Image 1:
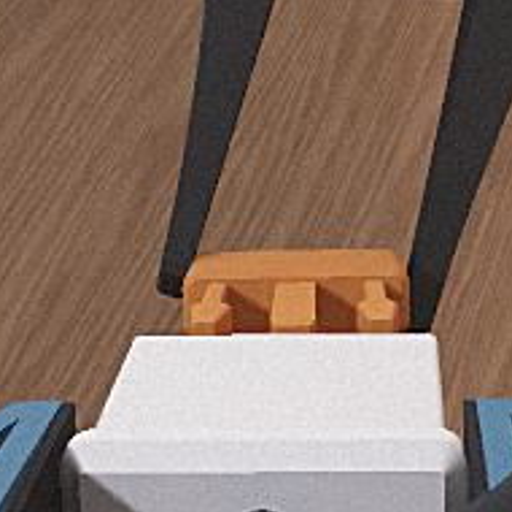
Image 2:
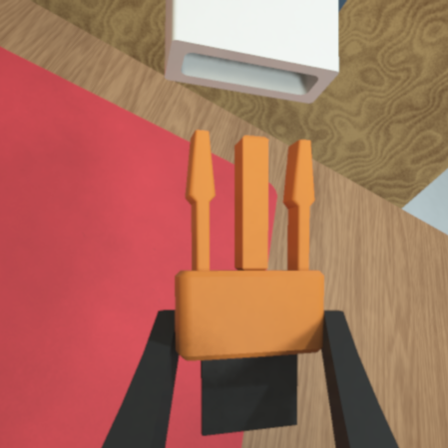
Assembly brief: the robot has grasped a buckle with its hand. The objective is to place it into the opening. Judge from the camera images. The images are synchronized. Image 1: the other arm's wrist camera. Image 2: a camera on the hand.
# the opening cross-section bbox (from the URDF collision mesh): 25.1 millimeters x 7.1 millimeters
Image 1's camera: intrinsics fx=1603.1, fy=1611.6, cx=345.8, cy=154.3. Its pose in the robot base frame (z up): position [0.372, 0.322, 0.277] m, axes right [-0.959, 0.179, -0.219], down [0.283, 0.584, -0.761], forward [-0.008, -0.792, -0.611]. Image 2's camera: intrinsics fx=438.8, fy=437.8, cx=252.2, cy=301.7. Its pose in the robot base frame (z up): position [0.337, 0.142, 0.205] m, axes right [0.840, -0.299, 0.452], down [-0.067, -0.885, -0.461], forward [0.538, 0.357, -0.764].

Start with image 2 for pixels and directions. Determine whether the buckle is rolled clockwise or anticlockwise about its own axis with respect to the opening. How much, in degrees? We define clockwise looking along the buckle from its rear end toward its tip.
0 deg
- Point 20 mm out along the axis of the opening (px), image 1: x=296, y=325
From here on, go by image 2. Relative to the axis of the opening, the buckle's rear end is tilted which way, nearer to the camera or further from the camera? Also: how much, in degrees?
Further, 8 deg
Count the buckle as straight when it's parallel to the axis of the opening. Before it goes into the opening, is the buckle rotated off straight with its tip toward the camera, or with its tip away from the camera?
It's rotated with its tip toward the camera.
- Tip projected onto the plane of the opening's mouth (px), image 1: x=286, y=390
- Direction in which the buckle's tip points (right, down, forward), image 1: [0.02, 0.10, -1.00]
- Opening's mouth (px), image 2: x=250, y=75
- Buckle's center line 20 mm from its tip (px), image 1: x=295, y=311
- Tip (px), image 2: x=251, y=139
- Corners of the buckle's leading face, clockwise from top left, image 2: x=195, y=129, x=311, y=140, x=298, y=148, x=189, y=138
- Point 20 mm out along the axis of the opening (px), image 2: x=250, y=182
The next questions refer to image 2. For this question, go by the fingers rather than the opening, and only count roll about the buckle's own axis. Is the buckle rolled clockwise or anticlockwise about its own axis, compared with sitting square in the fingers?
Clockwise
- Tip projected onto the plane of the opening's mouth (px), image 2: x=251, y=74
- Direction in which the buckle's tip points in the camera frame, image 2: [0.00, -1.00, -0.09]
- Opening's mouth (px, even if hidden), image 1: x=286, y=393
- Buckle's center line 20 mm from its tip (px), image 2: x=250, y=250
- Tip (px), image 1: x=293, y=347
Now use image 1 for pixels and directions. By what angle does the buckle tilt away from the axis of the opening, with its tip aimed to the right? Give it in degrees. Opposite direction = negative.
+1
